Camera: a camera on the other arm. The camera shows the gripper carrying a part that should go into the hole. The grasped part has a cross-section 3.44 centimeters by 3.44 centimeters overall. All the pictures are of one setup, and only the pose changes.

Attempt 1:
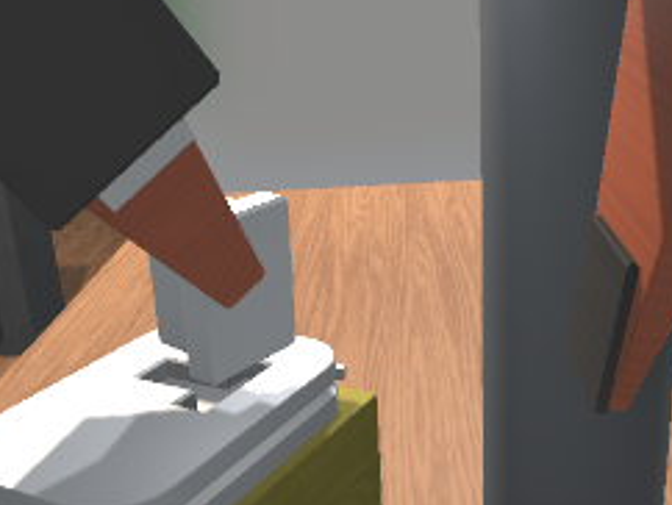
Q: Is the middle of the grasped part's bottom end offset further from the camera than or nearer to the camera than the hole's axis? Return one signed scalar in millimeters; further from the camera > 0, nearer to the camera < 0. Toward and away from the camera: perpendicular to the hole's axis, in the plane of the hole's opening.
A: -12

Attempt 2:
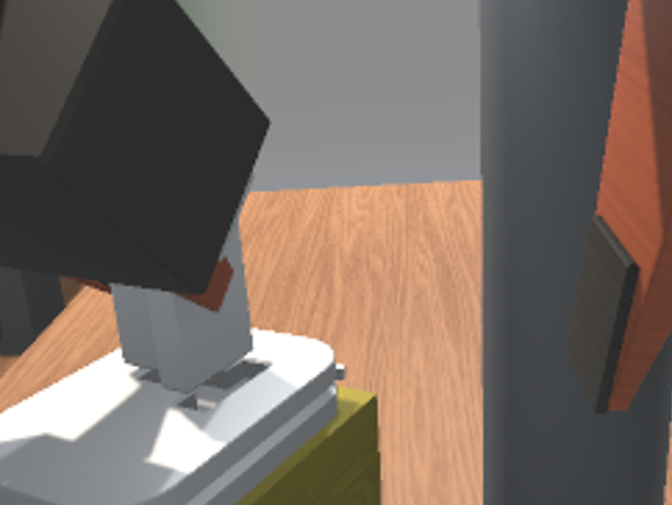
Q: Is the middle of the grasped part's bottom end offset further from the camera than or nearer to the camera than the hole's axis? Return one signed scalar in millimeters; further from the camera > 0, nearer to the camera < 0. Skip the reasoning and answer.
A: 5

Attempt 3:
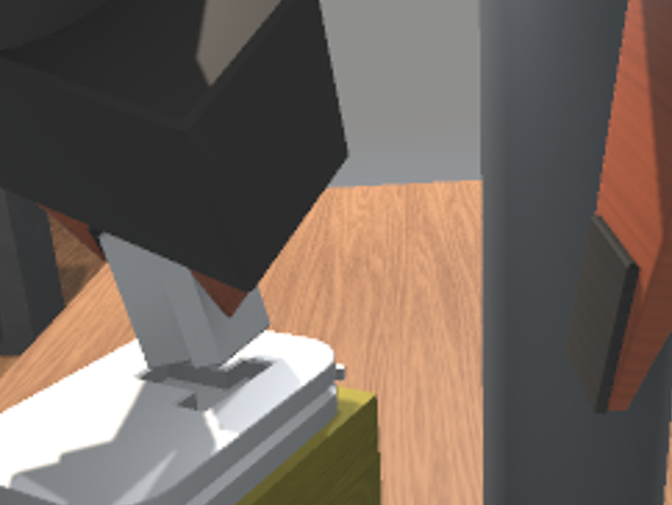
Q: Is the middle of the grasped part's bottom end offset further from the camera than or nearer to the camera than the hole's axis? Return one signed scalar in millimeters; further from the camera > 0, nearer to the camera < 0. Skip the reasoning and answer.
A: 5
